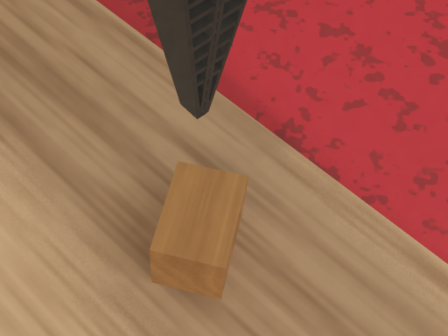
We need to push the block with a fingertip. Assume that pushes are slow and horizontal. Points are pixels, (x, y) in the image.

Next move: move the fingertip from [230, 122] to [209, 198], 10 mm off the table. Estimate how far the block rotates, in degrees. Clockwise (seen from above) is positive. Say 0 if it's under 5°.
0
